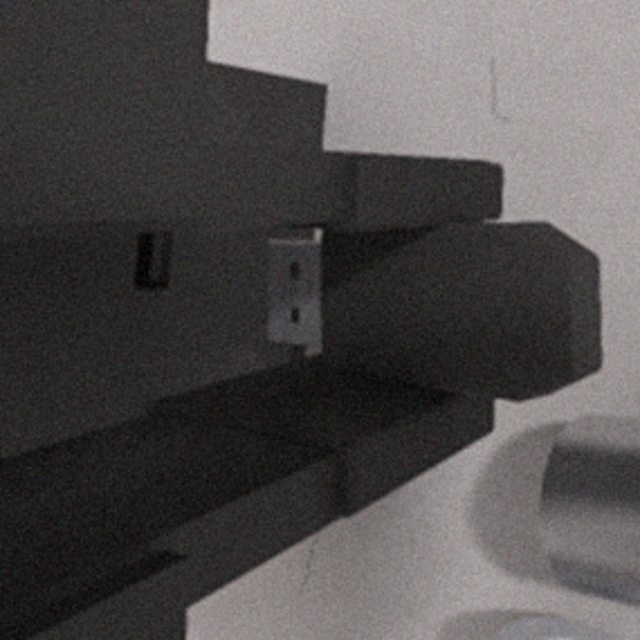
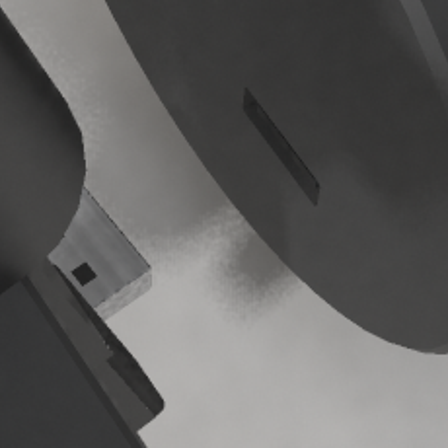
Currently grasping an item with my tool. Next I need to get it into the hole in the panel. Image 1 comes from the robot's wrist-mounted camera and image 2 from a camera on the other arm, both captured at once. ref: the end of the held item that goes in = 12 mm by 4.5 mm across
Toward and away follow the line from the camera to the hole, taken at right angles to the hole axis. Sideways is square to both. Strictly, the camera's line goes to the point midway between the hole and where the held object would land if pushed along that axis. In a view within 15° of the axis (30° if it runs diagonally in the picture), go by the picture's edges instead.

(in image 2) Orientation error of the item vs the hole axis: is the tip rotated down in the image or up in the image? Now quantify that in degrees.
Up, 3 degrees

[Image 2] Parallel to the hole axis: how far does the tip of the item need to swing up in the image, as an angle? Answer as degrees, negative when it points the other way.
-3

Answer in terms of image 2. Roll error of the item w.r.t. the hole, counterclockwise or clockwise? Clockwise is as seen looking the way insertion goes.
Counterclockwise

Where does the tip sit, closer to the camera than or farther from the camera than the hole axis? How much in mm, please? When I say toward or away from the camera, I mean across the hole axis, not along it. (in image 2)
Farther, 10 mm

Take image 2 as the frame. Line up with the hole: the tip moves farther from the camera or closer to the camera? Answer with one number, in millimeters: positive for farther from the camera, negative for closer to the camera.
-10

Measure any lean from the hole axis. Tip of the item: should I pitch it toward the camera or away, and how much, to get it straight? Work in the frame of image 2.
Toward, 3°
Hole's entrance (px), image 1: (155,243)
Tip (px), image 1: (282,289)
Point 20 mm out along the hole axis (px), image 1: (244,258)
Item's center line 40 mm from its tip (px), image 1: (534,310)
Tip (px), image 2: (115,233)
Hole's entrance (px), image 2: (280,146)
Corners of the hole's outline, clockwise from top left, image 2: (245,85), (320,185), (316,208), (242,109)
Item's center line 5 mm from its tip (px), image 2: (74,261)
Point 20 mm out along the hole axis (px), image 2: (105,249)
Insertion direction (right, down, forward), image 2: [0.85, -0.42, 0.31]
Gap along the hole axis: 16 mm
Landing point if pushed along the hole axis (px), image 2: (250,154)
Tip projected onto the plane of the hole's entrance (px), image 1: (210,275)

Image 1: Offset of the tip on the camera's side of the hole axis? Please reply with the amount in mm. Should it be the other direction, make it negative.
-9

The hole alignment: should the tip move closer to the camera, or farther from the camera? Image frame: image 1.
Closer

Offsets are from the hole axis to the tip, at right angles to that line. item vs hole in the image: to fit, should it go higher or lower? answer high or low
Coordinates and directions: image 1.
high

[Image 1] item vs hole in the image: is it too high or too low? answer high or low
low

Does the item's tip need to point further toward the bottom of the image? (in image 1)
No

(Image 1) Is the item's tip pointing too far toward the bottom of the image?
Yes
